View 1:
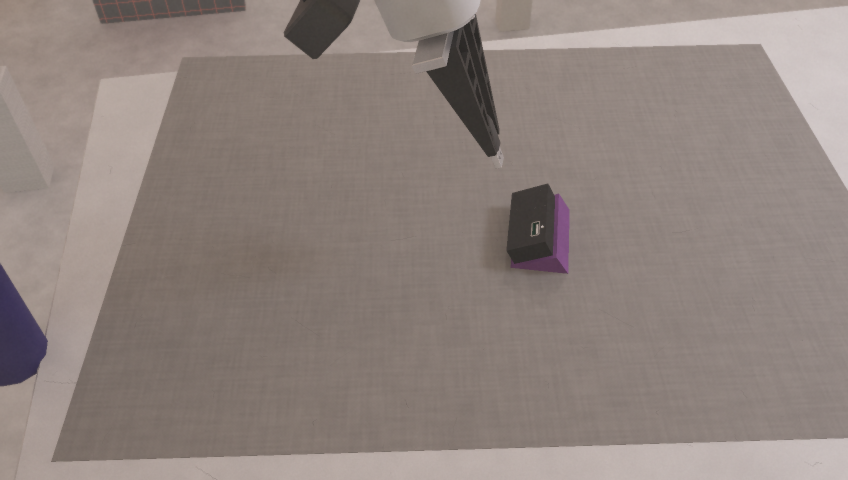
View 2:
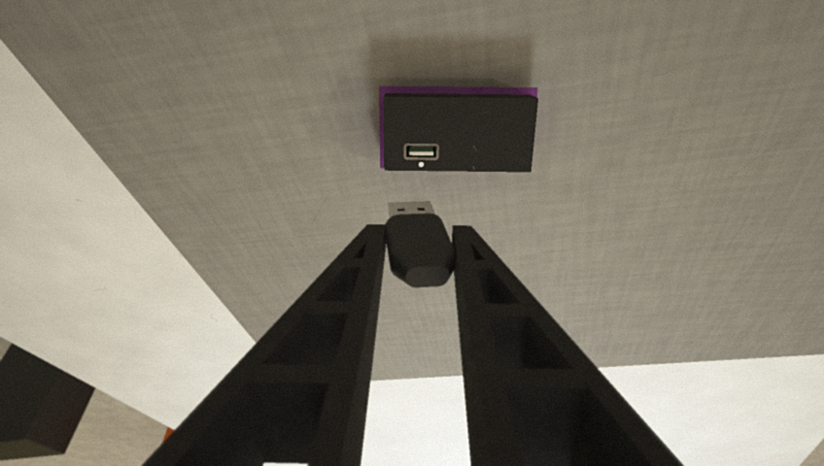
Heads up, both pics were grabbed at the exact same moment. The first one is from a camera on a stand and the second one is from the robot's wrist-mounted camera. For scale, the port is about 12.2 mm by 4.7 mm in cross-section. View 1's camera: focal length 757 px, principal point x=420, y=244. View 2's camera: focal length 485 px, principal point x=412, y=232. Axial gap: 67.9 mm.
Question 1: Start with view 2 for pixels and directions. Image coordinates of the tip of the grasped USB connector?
x=408, y=208

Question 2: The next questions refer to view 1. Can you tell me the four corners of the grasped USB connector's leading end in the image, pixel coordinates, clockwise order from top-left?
x=497, y=159, x=504, y=157, x=501, y=167, x=495, y=169

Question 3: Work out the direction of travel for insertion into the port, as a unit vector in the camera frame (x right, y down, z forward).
[0.46, 0.65, 0.61]

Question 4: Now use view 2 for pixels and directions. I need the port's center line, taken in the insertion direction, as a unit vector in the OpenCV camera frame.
[0.02, -0.36, 0.93]

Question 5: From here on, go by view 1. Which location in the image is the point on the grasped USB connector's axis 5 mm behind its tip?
x=497, y=157

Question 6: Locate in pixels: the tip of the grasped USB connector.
x=499, y=163

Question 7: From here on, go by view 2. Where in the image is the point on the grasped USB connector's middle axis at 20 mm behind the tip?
x=417, y=241

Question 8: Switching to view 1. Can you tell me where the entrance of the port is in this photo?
x=535, y=228

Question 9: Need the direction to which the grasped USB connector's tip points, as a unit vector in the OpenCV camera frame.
[0.36, 0.76, 0.55]

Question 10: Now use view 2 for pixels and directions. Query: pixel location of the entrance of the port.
x=421, y=151

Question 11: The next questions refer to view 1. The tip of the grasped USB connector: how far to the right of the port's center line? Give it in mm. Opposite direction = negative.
0.3

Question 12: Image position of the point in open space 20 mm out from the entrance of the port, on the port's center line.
x=524, y=209

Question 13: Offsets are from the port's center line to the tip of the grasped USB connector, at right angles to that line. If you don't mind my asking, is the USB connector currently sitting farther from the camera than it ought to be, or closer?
closer

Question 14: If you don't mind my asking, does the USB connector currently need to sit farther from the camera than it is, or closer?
farther

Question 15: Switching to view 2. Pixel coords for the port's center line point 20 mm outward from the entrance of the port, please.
x=421, y=163

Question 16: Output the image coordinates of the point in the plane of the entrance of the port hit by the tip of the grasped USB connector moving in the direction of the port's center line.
x=412, y=155

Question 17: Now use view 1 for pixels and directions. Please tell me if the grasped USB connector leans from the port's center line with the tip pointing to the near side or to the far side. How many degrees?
5 degrees to the near side

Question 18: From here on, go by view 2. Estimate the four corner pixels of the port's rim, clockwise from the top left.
x=406, y=145, x=436, y=146, x=436, y=157, x=406, y=157

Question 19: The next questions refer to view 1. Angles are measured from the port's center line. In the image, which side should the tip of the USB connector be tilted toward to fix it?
Right

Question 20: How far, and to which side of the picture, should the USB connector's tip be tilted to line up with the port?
7° to the right

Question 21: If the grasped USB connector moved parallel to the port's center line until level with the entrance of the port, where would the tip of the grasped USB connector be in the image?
x=537, y=231

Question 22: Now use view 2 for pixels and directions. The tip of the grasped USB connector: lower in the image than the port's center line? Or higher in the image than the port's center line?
lower

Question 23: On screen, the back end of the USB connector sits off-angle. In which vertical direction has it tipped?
Down
